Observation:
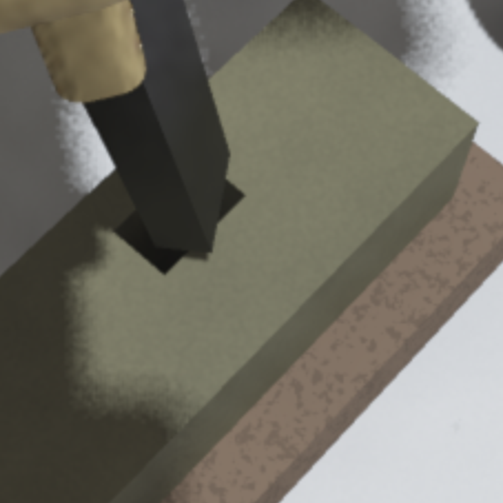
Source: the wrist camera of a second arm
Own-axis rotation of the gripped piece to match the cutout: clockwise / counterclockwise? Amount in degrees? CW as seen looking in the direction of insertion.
clockwise, 33°
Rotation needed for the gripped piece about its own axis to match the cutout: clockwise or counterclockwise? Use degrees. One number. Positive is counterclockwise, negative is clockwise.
-33
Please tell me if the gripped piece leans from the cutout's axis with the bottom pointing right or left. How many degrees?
right, 8°
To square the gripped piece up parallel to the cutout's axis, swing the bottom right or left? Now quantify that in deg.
left, 8°
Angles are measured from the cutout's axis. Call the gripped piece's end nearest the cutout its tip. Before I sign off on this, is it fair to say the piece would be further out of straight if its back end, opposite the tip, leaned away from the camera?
No
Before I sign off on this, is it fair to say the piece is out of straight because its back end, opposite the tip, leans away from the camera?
No
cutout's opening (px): (179, 213)
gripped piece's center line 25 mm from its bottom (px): (152, 98)
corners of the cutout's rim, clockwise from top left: (112, 231), (195, 152), (246, 195), (164, 275)
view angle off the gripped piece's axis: 26°
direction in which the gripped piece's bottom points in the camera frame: [0.12, 0.25, 0.96]
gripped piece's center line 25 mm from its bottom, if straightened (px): (185, 84)
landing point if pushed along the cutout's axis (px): (194, 216)
